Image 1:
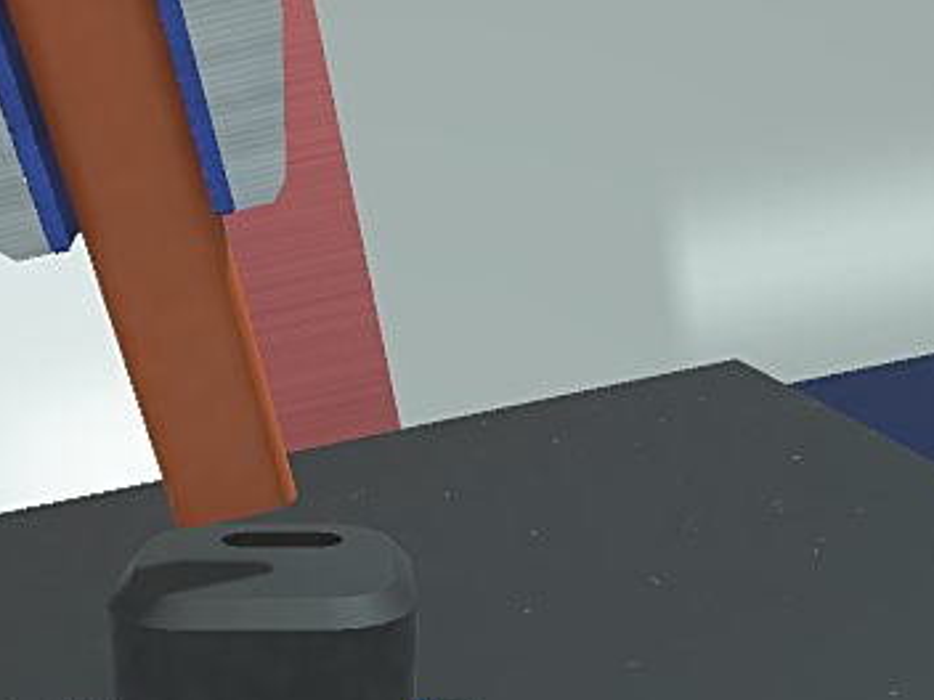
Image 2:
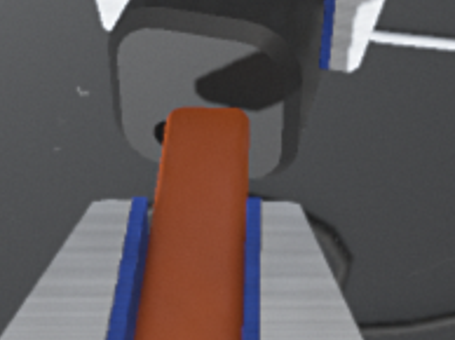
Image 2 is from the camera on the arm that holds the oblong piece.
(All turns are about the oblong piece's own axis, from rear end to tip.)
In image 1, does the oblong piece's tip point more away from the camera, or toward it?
Away

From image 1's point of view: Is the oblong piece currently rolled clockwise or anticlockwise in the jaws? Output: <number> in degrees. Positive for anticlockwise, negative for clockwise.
0

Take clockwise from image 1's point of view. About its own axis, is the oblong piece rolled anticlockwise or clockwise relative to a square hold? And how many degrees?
0°

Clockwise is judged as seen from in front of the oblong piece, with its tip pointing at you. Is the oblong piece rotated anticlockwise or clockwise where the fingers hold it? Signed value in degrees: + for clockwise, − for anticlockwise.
0
